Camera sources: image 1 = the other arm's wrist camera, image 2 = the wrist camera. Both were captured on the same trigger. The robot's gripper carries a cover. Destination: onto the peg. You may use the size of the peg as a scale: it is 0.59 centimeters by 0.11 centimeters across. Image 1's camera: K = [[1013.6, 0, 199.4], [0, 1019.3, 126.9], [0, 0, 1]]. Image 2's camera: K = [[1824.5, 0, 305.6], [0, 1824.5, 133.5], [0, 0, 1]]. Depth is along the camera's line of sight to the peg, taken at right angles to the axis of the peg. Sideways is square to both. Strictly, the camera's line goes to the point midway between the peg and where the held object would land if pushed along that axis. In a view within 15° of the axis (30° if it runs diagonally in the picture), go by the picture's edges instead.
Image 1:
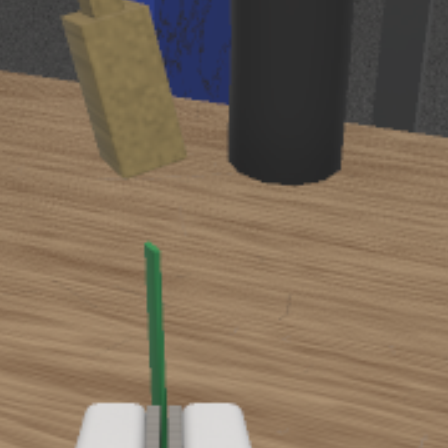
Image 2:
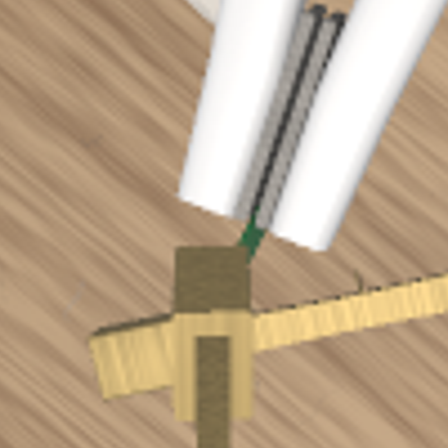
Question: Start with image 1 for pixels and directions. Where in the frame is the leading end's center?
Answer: [142, 158]
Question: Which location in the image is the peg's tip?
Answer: [152, 246]
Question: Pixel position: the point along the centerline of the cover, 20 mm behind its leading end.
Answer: [106, 24]
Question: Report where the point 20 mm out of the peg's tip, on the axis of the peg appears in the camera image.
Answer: [146, 121]
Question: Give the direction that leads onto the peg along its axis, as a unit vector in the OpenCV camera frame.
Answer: [0.03, 0.98, 0.17]
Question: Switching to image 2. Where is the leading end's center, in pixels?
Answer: [212, 295]
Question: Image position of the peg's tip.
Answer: [214, 311]
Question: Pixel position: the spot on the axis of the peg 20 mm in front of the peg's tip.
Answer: [181, 376]
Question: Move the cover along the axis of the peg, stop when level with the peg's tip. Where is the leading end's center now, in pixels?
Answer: [238, 245]
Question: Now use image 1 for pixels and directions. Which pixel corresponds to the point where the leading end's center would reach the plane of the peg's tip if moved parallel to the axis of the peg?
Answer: [147, 269]
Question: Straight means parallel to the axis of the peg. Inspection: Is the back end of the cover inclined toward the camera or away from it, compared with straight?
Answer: The back end is inclined 5° toward the camera.
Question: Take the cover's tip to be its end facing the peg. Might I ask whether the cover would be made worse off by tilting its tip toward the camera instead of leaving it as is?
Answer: No
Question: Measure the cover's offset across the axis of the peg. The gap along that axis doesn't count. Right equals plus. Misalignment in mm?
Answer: -0.8 mm
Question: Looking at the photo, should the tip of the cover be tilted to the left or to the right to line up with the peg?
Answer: To the left.
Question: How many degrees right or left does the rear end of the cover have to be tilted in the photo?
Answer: 12° right.
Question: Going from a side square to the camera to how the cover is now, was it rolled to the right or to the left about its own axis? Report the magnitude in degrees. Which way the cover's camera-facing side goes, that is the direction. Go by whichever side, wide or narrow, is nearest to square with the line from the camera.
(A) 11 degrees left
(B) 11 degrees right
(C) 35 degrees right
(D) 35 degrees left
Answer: B
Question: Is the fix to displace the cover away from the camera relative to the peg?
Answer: Yes
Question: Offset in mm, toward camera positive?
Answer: 11.2 mm
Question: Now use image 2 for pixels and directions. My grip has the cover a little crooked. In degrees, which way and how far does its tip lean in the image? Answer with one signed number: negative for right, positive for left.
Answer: 11°
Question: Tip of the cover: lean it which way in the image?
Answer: Right
